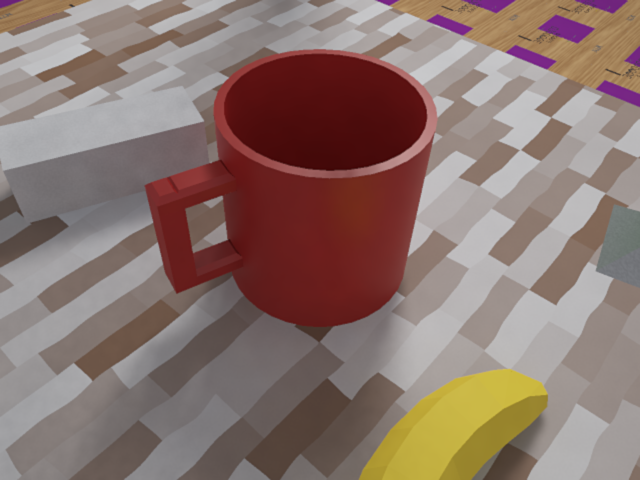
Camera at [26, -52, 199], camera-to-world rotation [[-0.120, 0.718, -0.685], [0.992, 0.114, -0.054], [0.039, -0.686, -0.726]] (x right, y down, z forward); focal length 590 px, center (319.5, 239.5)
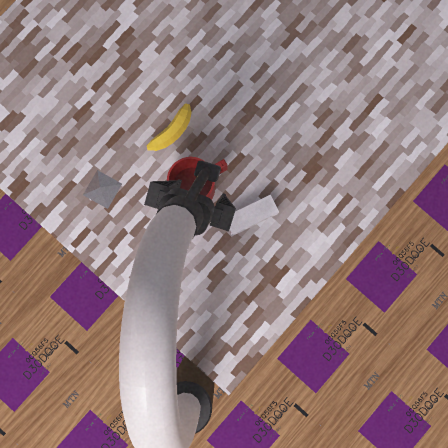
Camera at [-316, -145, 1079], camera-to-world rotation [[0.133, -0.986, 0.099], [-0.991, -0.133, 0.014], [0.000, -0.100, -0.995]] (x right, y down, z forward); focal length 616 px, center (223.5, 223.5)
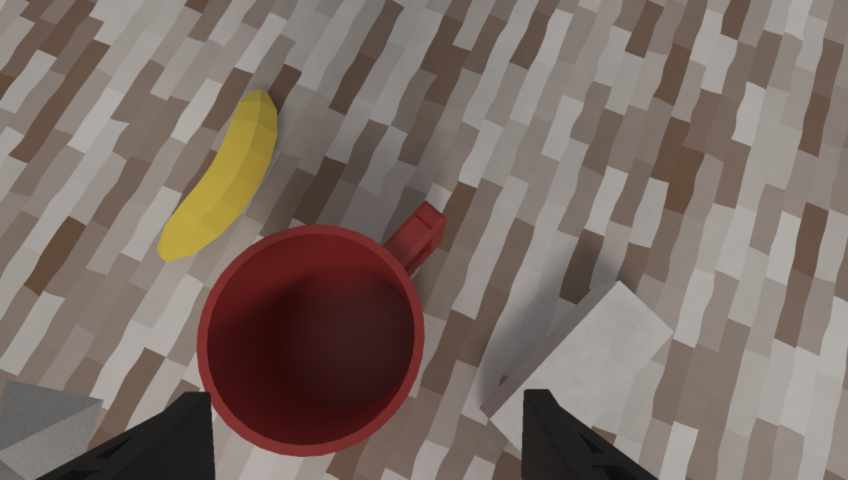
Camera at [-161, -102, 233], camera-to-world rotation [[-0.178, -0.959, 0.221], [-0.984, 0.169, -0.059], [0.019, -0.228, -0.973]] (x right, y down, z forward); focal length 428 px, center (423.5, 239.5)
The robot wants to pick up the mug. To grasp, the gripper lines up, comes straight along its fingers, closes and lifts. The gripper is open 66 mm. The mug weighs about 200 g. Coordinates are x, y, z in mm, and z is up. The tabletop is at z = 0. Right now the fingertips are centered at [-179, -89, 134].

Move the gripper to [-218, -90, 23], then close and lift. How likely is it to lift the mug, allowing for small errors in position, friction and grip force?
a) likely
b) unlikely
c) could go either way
b
